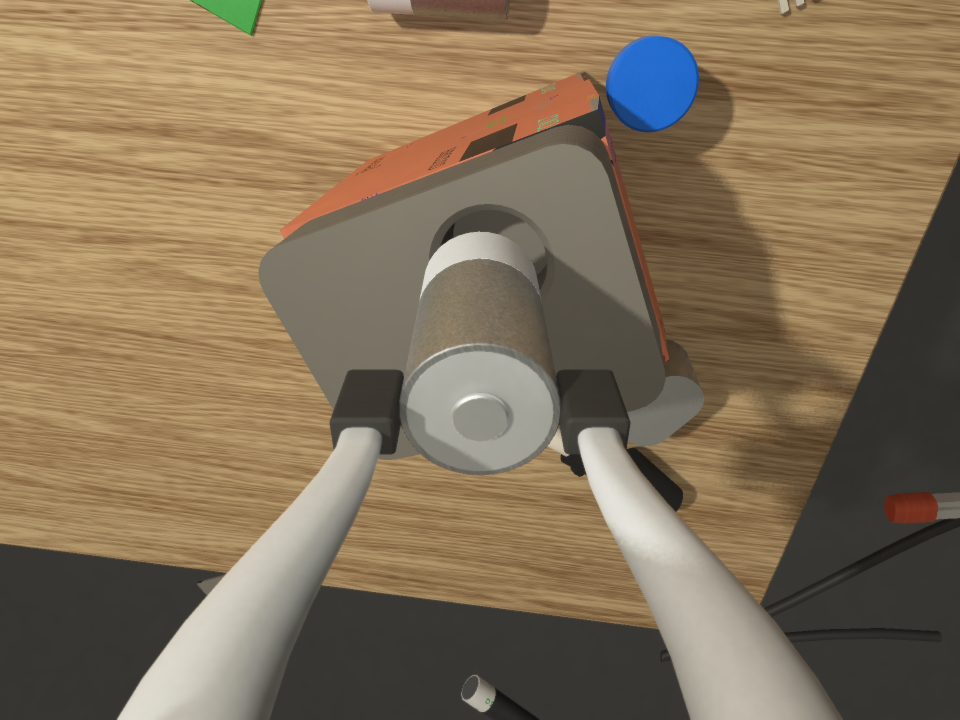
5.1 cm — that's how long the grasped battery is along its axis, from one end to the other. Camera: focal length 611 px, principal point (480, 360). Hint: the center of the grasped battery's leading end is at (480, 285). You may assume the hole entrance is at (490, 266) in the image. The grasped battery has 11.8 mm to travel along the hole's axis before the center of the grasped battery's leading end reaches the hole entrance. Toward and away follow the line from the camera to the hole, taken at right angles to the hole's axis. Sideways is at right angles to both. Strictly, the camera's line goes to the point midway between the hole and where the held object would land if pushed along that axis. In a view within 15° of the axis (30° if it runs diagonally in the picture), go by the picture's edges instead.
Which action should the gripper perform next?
Swing the grasped battery's back end 10 degrees to the left and 4 degrees away from the viewer, pivoting on its tip. Then guide it straight in.
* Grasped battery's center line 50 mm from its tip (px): (479, 415)
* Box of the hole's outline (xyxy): [436, 212, 546, 316]
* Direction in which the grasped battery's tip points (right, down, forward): [0.00, -0.52, 0.86]
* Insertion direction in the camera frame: [0.18, -0.51, 0.84]
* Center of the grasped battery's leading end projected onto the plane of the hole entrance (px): (489, 265)
